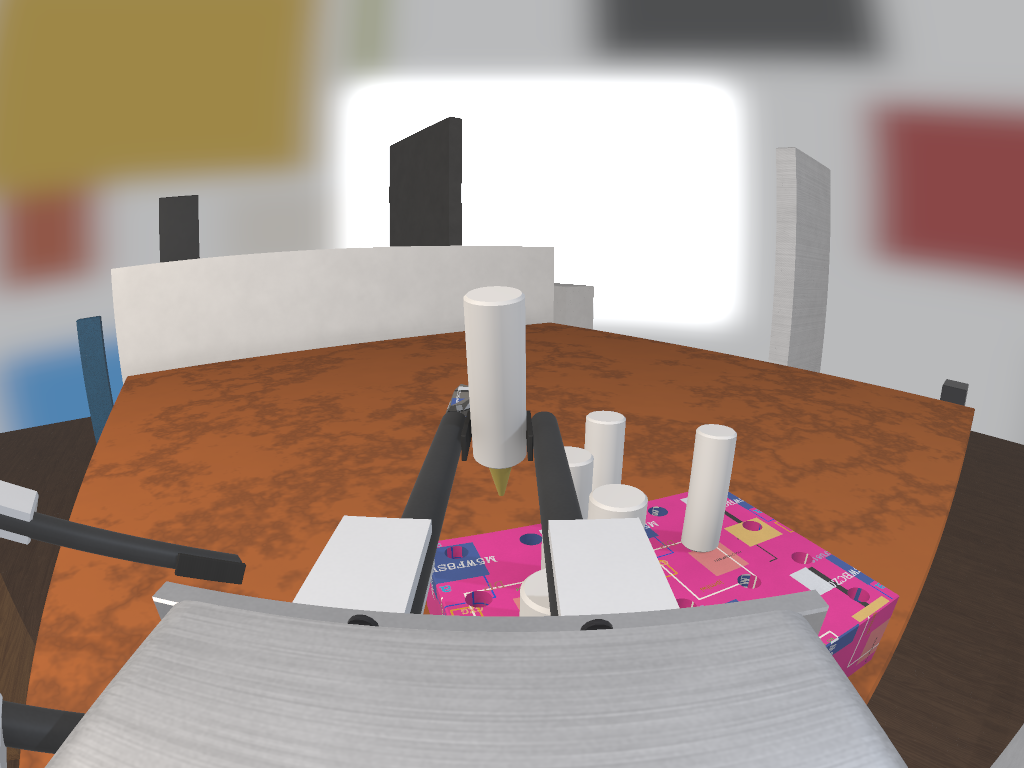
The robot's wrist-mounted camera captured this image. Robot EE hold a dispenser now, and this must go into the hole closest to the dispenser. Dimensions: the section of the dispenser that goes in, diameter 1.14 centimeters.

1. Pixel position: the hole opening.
x=478, y=598
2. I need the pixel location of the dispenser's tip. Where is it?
x=501, y=494
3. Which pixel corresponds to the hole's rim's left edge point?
x=465, y=599
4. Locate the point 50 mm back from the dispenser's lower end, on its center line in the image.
x=497, y=381
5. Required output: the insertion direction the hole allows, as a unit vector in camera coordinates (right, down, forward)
[0.00, 0.97, 0.25]
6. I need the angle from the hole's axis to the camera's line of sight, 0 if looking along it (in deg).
52 degrees
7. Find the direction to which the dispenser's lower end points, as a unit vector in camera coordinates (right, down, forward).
[0.02, 0.89, 0.45]
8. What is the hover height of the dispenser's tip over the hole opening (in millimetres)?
48.5 mm
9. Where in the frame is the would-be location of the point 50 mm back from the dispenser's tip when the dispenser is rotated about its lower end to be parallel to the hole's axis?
x=500, y=371
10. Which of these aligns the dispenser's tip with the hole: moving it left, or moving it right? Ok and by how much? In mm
left, 10.4 mm
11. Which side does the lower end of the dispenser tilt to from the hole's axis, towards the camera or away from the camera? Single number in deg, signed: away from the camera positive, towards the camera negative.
12
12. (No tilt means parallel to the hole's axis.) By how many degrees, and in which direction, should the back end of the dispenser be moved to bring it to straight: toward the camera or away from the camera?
12°, away from the camera
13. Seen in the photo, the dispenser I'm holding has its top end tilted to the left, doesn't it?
Yes
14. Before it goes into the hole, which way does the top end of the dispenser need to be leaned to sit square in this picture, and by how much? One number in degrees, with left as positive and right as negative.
-2°
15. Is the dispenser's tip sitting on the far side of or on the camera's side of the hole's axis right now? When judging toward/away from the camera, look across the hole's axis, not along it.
far side
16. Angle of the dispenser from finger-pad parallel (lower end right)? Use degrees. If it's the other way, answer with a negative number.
1
